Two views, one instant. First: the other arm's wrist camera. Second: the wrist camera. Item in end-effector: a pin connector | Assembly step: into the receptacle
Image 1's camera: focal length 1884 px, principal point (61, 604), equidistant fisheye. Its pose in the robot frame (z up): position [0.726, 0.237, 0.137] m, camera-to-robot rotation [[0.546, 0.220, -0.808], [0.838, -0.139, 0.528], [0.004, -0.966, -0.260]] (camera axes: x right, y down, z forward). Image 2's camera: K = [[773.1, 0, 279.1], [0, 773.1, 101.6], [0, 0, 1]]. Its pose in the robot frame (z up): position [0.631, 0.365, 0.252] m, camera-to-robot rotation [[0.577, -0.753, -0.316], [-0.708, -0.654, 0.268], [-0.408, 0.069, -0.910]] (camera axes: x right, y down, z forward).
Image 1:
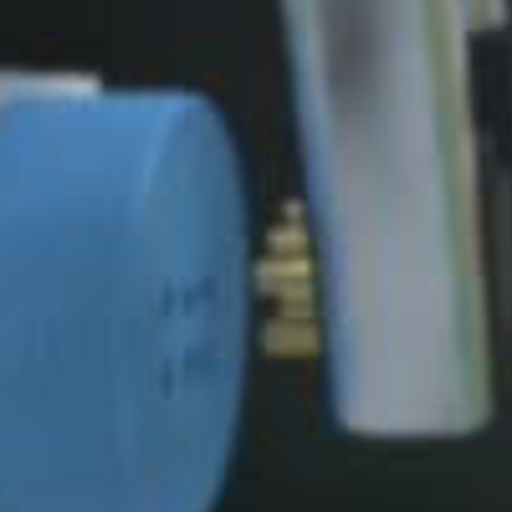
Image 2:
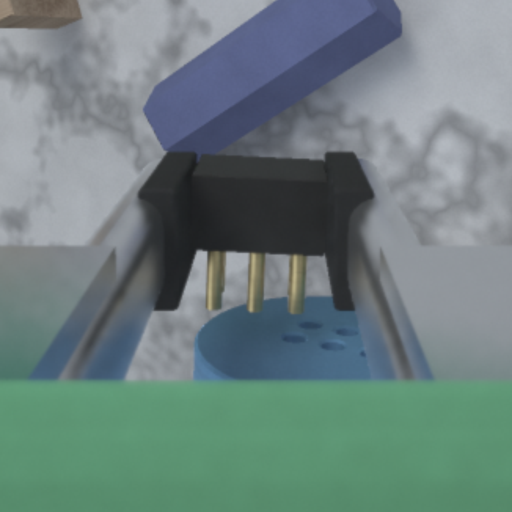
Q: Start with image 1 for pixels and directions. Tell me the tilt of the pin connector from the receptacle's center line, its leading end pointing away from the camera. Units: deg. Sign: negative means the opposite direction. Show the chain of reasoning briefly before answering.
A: If it were straight, the pin connector would be seen about 78° from end-on
It's seen about 74° from end-on
Its back end leans 78 - 74 = 4° toward the camera, so its leading end points away from the camera
Answer: 4
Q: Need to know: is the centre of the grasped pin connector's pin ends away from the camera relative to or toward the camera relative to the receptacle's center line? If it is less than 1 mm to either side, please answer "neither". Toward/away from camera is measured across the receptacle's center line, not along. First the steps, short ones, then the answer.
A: Image 1: leading end at (279, 275), receptacle at (189, 337)
Image 2: leading end at (255, 300), receptacle at (339, 337)
Let g be the gap along the axis, d the offset away from image 1's camera, and s the offset downward in image 1
s ≈ -7.8 mm
In image 1 it looks 10.5 mm out along the axis: 0.97 g + 0.26 d = 10.5
In image 2 it looks -16.9 mm across the axis (right is positive): -0.91 d + 0.42 s = -16.9
Solving: g = 6.8 mm, d = 15.0 mm
Answer: away
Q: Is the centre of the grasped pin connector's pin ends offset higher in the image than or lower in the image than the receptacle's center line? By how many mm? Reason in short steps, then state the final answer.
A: Leading end at (279, 275), receptacle at (189, 337)
Gap along the axis ≈ 6.9 mm
Pushed straight in, it lands at (224, 273)
Its miss has a component of 65.5 px up in the image
Scale that way ≈ 8.39 px/mm
Offset = 65.5 / 8.39 = 7.8 mm
Answer: higher, 7.8 mm
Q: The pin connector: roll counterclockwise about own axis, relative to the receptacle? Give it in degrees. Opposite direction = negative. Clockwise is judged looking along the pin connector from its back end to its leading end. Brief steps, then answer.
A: Across its leading end, its midline runs from (273, 238) to (284, 312)
Matched to the receptacle, that would run from (277, 234) to (280, 317)
So it's rolled about 24° counterclockwise
Answer: 24
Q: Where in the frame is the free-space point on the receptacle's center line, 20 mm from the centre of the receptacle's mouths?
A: (360, 346)
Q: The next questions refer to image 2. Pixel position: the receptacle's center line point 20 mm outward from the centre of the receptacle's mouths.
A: (342, 238)
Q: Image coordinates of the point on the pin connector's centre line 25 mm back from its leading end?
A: (261, 178)
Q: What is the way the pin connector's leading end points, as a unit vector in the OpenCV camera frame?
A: [-0.05, 0.99, 0.16]
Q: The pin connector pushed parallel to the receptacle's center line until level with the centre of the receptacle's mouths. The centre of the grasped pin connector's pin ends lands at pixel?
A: (254, 334)
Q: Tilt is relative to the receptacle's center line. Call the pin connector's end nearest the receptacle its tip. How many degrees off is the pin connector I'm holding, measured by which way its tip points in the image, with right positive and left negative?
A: -2°
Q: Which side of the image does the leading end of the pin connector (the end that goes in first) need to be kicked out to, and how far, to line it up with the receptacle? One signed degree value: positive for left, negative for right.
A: -2°
